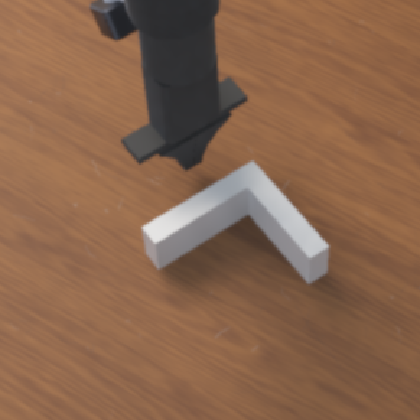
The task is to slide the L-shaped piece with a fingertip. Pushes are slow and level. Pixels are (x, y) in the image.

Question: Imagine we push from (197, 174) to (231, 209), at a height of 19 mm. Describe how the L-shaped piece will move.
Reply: It slides along with almost no turn.
